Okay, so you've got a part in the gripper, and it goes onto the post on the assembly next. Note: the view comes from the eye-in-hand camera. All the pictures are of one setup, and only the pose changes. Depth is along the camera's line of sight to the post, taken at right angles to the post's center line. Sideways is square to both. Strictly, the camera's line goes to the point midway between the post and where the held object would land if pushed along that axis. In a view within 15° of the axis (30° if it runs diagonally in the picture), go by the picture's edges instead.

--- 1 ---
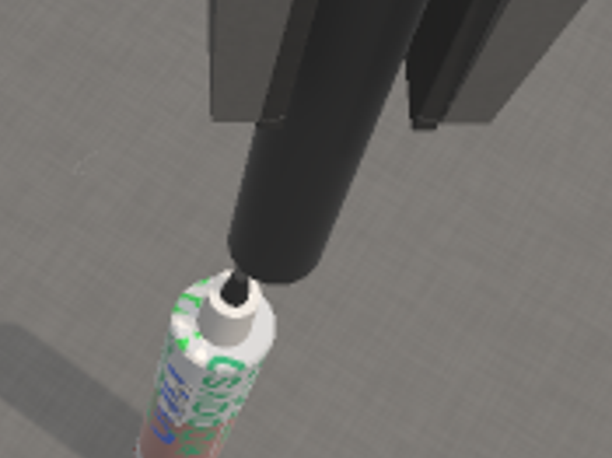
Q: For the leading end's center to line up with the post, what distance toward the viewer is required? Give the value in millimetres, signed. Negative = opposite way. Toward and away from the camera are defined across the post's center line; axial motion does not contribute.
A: -7.0
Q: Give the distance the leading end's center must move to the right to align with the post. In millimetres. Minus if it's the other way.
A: -2.4
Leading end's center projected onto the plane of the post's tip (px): (242, 323)

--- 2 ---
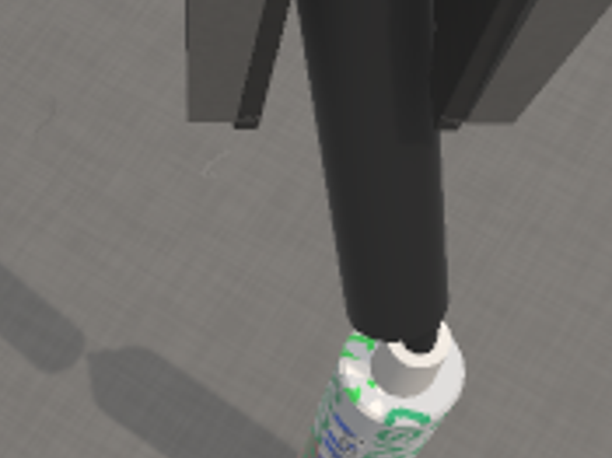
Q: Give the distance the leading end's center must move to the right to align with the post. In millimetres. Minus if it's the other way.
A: 3.9
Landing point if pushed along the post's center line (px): (391, 315)

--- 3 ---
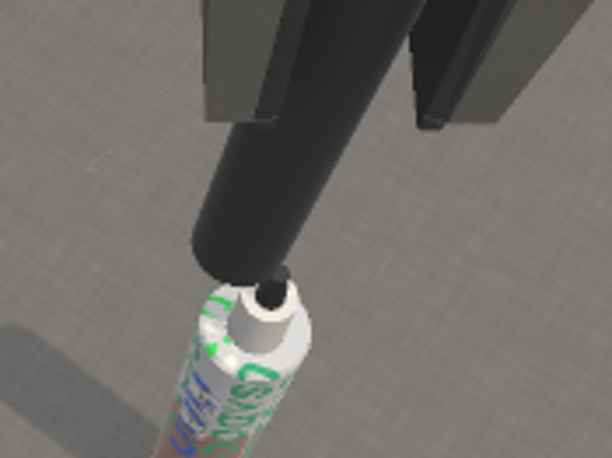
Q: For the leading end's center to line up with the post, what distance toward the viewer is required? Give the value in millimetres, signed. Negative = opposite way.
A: -4.3
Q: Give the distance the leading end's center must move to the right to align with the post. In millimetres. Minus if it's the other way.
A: 5.9
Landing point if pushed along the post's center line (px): (223, 284)

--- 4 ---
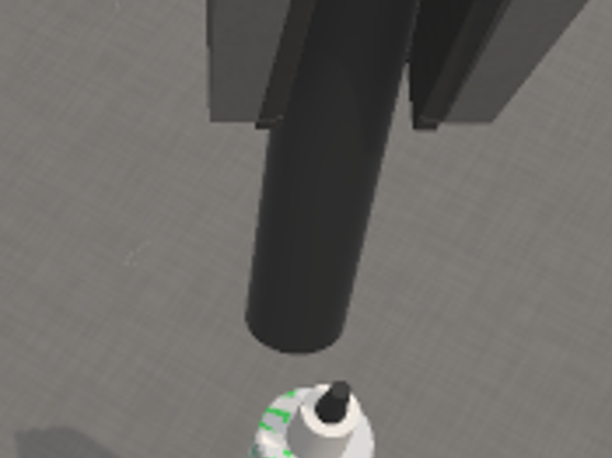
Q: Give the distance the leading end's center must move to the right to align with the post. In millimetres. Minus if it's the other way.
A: 8.0
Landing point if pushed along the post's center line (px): (276, 368)

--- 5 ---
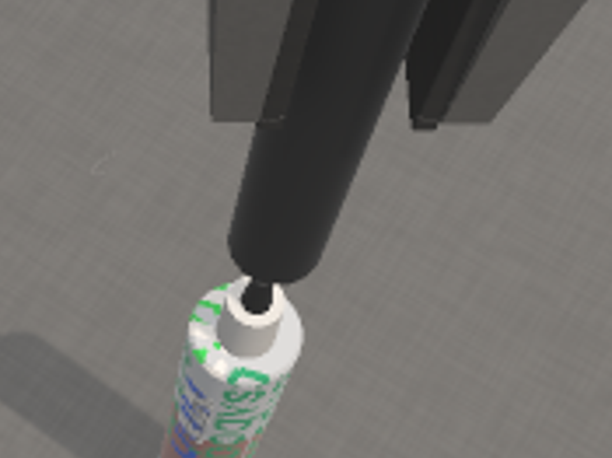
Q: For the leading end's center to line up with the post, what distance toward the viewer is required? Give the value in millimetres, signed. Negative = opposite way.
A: 0.0
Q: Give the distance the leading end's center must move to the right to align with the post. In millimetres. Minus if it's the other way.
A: 0.0
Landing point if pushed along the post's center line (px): (263, 277)

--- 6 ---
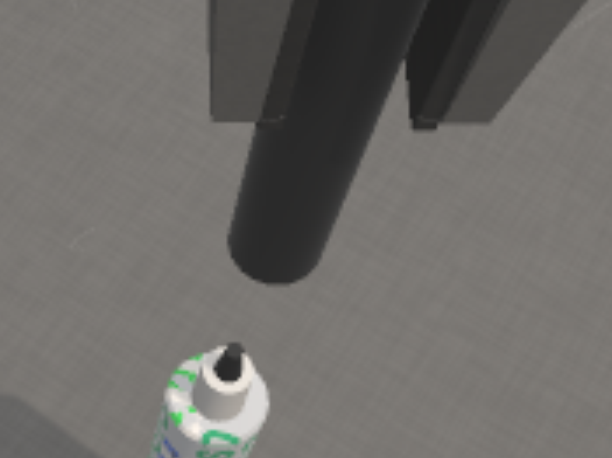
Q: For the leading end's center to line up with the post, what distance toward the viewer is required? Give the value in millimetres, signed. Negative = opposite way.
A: -0.2
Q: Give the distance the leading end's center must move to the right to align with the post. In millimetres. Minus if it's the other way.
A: -0.1
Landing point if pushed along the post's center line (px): (235, 351)

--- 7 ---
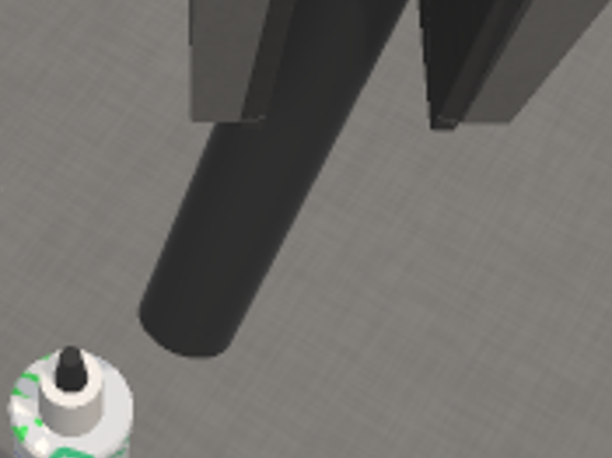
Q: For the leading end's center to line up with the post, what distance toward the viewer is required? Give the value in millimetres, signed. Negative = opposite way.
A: 4.2
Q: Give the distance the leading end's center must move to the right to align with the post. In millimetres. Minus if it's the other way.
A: -12.1
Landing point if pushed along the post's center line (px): (183, 332)

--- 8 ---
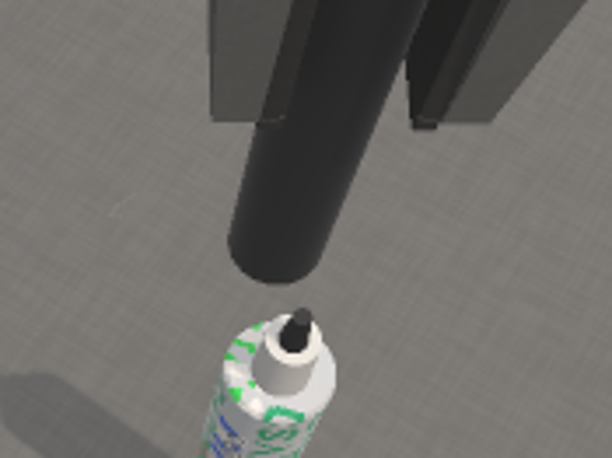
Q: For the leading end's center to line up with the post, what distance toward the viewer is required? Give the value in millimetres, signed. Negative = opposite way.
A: 1.3
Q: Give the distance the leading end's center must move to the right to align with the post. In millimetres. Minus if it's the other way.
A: 6.0
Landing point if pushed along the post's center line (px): (259, 291)
